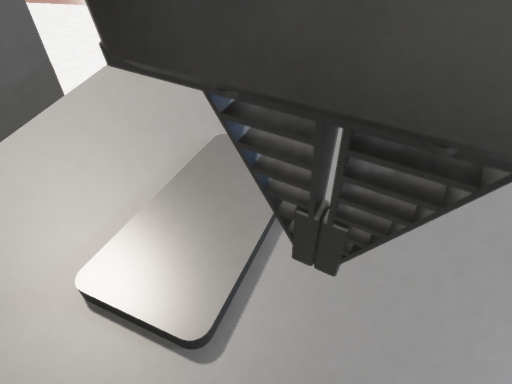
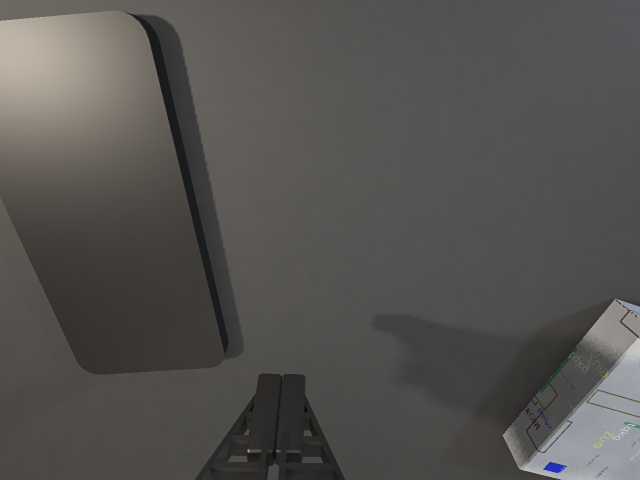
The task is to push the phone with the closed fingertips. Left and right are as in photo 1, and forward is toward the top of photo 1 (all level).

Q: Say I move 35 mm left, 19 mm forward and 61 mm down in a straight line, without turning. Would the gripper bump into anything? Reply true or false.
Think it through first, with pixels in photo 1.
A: Path of the gripper's tip: (316, 258) to (226, 299)
Height above the table: 48 mm to -12 mm
After 47 mm, a finger hits the phone at (232, 287).
Answer: true
